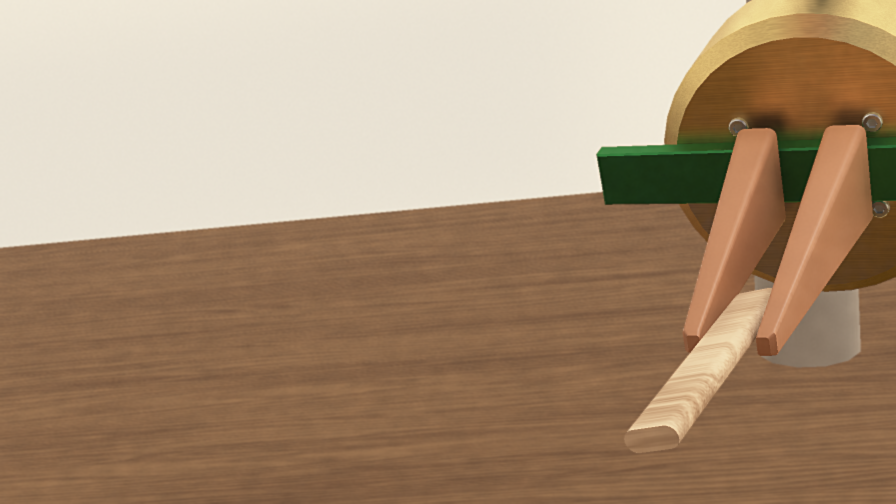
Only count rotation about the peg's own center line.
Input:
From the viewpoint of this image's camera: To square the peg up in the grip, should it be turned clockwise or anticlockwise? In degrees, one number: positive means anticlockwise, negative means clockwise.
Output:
-14
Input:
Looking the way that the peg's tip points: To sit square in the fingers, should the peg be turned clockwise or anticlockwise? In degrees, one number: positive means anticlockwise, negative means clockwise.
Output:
14
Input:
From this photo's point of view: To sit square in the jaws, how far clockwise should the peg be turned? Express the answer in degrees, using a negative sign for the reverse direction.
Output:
14
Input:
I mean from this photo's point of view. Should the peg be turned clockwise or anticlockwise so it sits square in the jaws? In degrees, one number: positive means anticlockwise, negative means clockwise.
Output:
-14
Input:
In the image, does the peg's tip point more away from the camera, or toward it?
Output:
toward
